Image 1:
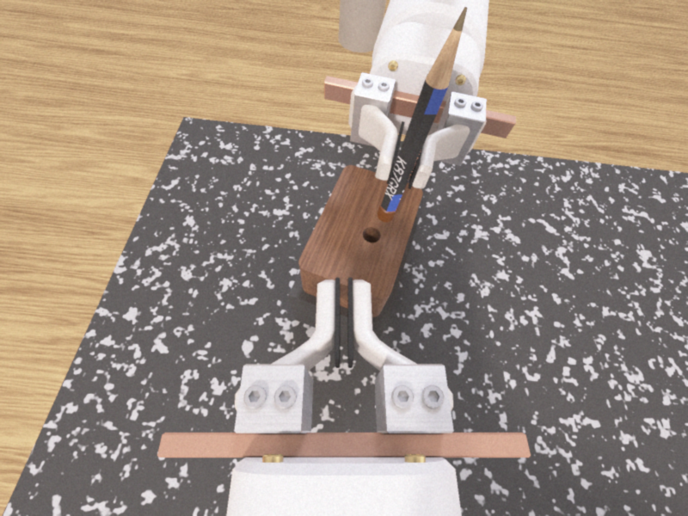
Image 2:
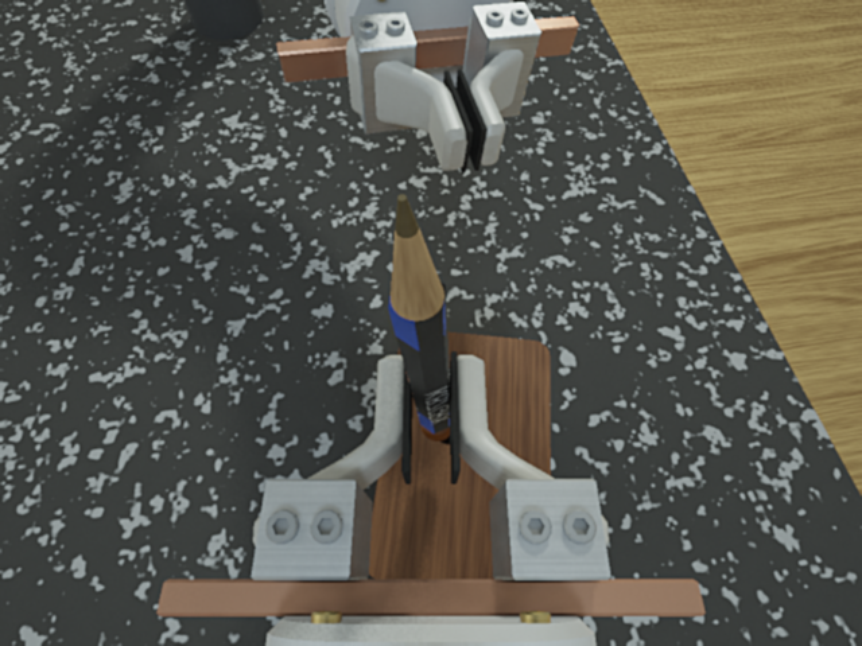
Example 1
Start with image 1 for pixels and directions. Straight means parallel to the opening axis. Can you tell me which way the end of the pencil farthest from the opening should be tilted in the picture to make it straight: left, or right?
Left

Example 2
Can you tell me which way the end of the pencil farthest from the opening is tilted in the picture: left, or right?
Right

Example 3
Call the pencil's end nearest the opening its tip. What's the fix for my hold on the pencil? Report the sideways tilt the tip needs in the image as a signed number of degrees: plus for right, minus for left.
3°

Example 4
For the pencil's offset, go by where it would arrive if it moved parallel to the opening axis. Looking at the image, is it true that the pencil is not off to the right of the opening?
No

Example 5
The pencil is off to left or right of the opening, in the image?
Right

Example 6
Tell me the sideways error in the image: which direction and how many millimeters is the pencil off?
Right, 4.7 mm

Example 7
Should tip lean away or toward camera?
away

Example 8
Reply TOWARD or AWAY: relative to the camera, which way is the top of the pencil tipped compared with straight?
AWAY

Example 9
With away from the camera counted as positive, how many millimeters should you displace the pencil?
-4.1 mm

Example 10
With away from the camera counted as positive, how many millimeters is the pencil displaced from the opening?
4.1 mm
